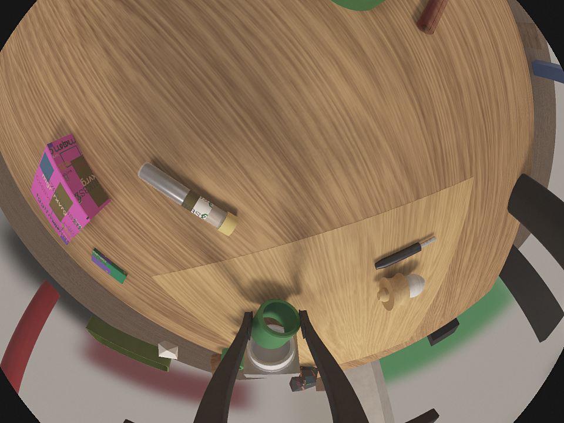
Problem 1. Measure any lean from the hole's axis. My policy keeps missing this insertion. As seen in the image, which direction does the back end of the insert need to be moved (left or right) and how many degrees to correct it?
Left, 20 degrees
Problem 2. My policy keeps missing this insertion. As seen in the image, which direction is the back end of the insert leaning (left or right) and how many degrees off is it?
Right, 20 degrees
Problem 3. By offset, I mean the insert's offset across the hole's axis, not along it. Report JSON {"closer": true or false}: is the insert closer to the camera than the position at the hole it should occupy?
{"closer": false}
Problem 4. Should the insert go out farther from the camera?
No
